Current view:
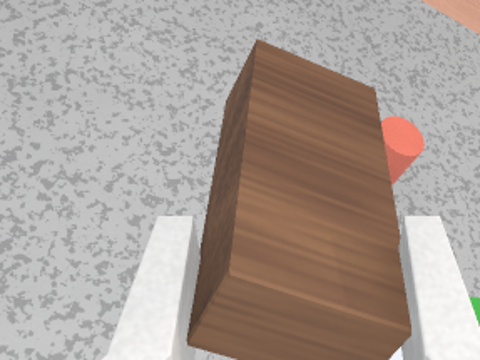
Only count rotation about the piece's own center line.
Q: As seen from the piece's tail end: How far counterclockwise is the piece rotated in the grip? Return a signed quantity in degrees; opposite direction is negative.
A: -26
